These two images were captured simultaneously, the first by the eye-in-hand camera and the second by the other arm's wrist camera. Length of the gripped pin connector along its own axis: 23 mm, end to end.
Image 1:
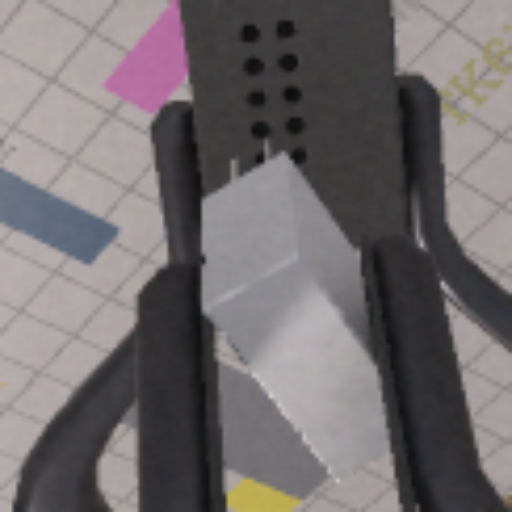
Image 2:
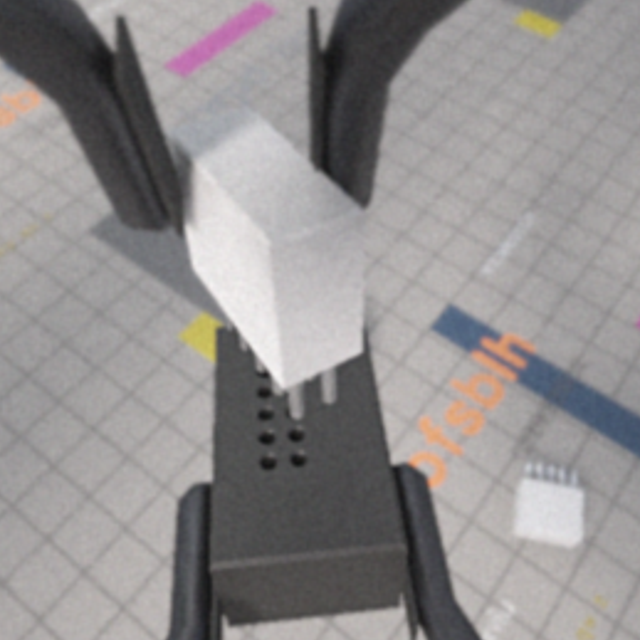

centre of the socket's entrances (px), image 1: (275, 97)
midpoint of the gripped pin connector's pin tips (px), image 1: (296, 212)
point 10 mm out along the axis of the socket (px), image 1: (281, 141)
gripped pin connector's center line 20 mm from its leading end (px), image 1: (315, 348)
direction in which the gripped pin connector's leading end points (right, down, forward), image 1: [-0.10, -0.34, 0.93]
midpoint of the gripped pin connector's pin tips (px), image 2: (278, 359)
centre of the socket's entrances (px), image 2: (280, 412)
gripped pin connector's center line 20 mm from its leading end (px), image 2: (261, 197)
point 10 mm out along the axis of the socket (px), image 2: (274, 358)
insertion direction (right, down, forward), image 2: [0.00, 0.69, 0.72]
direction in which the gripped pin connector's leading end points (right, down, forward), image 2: [0.00, 0.69, 0.72]
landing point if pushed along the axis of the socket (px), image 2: (287, 444)
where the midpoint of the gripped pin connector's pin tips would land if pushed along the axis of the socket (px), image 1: (285, 138)
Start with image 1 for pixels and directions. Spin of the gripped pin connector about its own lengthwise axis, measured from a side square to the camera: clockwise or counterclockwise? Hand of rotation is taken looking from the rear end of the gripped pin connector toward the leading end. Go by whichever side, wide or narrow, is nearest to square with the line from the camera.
counterclockwise
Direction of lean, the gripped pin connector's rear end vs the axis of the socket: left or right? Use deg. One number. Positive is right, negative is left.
0
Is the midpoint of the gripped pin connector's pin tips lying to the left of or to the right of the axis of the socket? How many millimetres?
right, 0.5 mm
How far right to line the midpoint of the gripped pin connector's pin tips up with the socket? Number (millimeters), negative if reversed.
-0.5
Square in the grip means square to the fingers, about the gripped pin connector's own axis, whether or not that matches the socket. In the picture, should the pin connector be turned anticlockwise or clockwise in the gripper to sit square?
clockwise
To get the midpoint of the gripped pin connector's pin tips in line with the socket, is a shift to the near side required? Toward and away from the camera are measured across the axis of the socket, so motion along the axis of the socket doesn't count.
yes
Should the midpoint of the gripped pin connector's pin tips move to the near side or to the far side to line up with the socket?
near side
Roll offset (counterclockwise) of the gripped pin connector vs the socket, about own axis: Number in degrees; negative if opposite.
26
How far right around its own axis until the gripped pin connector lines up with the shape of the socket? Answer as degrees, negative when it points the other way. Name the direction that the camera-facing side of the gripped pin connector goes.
26
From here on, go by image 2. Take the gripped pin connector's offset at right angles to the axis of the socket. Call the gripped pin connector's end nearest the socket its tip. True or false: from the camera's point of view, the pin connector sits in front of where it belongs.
True
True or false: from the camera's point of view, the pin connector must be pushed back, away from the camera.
True
